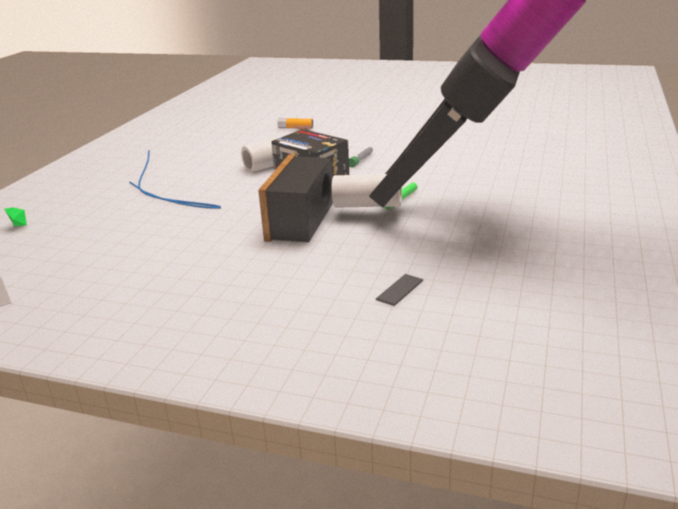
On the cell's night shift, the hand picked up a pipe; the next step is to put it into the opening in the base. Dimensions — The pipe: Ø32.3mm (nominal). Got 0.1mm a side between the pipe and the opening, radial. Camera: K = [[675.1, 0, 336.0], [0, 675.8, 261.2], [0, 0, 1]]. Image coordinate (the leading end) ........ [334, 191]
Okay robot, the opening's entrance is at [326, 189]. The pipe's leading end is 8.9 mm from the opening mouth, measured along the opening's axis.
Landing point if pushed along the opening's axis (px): [326, 191]
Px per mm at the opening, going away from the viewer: 0.3
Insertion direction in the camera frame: [-0.97, -0.08, 0.24]
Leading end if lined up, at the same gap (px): [335, 189]
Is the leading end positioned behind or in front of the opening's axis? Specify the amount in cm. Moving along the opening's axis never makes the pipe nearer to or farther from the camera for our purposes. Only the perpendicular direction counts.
Can't tell exactly from this view: somewhere between 0.9 cm in front and 0.8 cm behind. I'd look again from closer, or from another side.
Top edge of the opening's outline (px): [327, 173]
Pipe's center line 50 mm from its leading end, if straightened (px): [383, 194]
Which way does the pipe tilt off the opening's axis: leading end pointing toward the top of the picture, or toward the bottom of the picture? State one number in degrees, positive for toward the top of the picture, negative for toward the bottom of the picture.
-5
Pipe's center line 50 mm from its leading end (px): [384, 190]
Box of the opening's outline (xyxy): [322, 173, 330, 205]
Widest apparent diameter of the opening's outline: 32 px
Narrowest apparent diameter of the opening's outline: 8 px
